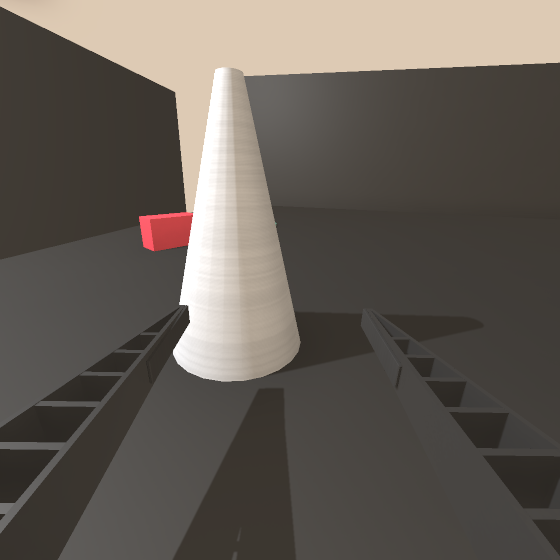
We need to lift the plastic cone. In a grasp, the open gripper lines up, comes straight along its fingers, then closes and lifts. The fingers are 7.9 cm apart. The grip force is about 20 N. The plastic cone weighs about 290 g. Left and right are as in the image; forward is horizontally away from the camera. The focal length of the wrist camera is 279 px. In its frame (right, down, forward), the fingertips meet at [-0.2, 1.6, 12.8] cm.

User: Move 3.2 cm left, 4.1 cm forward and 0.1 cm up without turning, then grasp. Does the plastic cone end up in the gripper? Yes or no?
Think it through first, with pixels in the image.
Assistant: Open fingertips: [156, 278] and [289, 281]
Their height above the table: 4.5 cm
Way in: clear.
The fingers overlap it by 2.5 cm from their tips.
Width at the pads: 6.1 cm
Once gripped, the pads press on it about 20° from head-on.
Weight: about 290 g
Center of mass: [236, 277]
The pads can hold that.
Answer: Yes

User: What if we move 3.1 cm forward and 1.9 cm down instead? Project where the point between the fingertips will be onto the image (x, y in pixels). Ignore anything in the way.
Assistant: [276, 318]

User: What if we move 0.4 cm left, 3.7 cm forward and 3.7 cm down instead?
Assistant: [269, 339]

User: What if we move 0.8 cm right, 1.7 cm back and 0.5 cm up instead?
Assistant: [295, 324]

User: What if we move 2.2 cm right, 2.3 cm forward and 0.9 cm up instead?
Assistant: [319, 280]

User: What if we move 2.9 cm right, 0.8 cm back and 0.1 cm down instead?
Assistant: [343, 328]

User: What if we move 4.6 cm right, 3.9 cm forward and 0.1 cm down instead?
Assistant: [353, 286]
